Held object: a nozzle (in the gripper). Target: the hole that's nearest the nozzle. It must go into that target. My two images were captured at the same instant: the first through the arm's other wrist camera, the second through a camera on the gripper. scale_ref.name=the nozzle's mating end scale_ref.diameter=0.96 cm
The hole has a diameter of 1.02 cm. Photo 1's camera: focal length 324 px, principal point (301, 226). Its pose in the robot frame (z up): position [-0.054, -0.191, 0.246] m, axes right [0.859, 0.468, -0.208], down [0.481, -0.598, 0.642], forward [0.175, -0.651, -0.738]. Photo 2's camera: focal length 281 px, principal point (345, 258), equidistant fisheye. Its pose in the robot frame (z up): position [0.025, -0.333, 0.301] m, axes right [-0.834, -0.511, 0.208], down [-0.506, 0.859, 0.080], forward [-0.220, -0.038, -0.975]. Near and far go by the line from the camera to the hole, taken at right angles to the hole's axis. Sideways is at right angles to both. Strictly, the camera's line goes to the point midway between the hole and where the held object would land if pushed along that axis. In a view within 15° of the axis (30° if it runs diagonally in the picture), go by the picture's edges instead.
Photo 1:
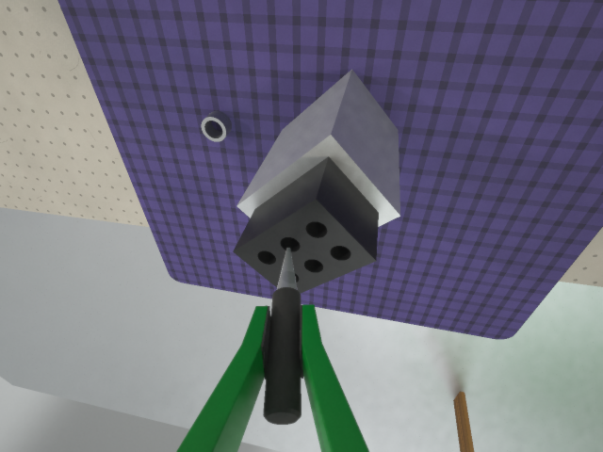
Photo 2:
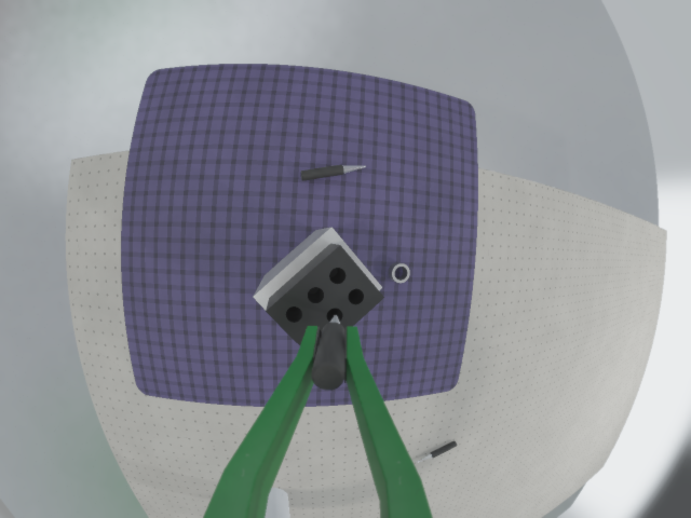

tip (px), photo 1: (288, 249)
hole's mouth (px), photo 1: (290, 244)
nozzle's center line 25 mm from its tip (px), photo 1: (287, 288)
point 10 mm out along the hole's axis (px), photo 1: (285, 259)
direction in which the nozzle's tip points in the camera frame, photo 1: [0.00, -0.64, 0.77]
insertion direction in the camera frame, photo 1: [0.21, -0.64, 0.74]
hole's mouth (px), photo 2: (334, 315)
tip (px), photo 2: (335, 316)
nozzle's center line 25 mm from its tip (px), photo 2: (333, 330)
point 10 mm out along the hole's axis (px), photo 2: (337, 320)
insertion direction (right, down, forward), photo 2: [-0.21, -0.08, 0.97]
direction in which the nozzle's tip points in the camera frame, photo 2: [0.00, -0.09, 1.00]
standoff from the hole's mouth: 2.8 mm
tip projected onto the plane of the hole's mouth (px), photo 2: (334, 315)
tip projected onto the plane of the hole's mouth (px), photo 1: (289, 245)
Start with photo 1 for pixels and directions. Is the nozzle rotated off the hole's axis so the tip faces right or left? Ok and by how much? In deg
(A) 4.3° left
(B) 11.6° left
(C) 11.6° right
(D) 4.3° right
B
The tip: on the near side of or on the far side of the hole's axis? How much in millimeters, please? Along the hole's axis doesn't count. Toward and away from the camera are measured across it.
0.3 mm to the far side
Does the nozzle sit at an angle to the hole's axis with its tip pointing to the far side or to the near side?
far side
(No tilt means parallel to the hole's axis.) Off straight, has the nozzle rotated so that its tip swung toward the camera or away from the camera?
Away from the camera
